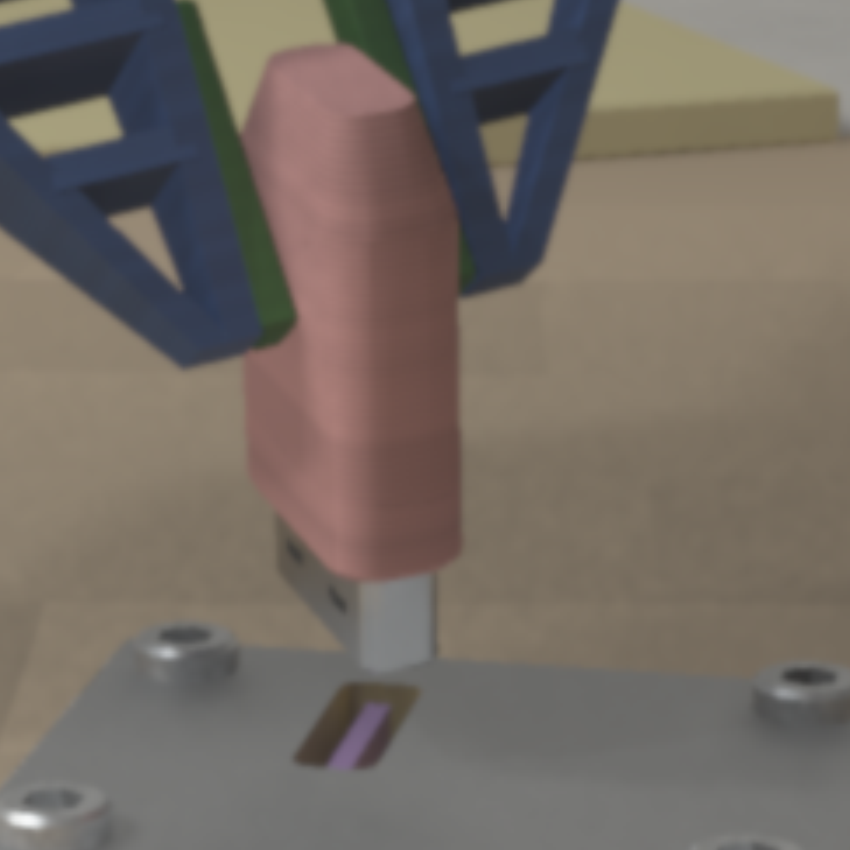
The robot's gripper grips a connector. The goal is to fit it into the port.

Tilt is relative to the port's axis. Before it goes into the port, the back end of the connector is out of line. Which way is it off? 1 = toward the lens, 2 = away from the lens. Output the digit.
1
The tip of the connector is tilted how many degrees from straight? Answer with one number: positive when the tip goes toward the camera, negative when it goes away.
-9°
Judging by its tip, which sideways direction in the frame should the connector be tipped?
Left
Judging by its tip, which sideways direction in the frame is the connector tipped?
Right
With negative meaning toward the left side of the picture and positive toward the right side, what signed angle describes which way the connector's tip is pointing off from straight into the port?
+2°
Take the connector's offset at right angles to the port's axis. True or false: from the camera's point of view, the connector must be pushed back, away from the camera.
True
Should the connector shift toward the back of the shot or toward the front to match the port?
Toward the back
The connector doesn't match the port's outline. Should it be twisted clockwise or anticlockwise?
clockwise
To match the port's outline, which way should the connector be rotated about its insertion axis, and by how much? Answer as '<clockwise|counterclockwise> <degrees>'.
clockwise 33
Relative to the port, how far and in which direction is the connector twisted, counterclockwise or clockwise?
It's twisted 33° counterclockwise.
